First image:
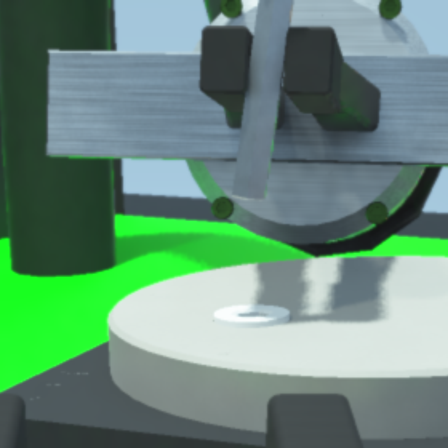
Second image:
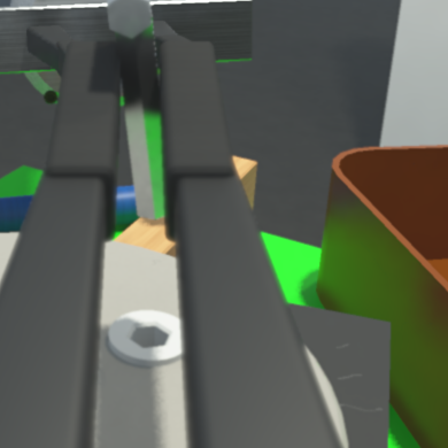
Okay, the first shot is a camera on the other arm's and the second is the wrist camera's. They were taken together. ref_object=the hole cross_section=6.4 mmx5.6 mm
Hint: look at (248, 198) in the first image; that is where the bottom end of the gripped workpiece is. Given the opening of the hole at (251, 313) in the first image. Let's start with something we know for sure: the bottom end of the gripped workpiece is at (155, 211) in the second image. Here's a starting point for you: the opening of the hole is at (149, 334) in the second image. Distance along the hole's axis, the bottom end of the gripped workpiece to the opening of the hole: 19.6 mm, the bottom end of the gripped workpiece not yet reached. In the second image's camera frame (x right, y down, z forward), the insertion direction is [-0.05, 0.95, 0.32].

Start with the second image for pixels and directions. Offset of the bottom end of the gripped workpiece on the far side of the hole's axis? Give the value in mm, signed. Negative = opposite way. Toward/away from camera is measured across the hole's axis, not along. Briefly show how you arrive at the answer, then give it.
The second image: tip at (155, 211), hole at (149, 334)
The first image: tip at (248, 198), hole at (251, 313)
Let g be the gap along the axis, d the offset away from the second image's camera, and s the offset to the right in the second image
s ≈ -0.3 mm
In the second image it looks 17.8 mm out along the axis: 0.82 g + 0.57 d = 17.8
In the first image it looks 18.4 mm out along the axis: 0.98 g - 0.21 d + 0.04 s = 18.4
Solving: g = 19.5 mm, d = 3.2 mm
Answer: +3.2

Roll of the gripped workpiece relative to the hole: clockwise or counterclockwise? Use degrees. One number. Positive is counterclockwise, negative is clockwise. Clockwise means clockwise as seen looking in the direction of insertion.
+16

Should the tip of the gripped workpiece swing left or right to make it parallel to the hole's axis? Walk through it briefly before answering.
Tip at (155, 211)
30 mm back along its center line: (133, 21)
If it were straight, that would be at (166, 17)
The difference has a component of 32.4 px left
At about 7.21 px/mm, that's 32.4 / 7.21 = 4.5 mm
Its upper end leans asin(4.5 / 30) = 9° that way, so its tip points right
Answer: left

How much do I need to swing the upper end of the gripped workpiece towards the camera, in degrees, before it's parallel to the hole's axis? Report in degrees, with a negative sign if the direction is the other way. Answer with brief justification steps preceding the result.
If it were straight, the gripped workpiece would be seen about 63° from end-on
It's seen about 60° from end-on
Its upper end leans 63 - 60 = 3° closer to the camera, so its tip points farther from the camera
Answer: -3
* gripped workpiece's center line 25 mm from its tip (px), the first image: (270, 37)
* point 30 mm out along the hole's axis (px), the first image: (248, 131)
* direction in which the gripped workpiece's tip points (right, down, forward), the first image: [-0.12, 0.95, 0.30]
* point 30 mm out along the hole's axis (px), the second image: (160, 155)
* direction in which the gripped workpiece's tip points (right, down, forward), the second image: [0.11, 0.92, 0.37]
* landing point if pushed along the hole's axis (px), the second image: (148, 322)
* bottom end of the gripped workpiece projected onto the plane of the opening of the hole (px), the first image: (250, 317)

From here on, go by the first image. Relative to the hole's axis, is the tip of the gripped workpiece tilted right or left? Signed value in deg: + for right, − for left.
-9

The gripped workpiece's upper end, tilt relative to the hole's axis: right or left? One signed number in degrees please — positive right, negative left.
+9
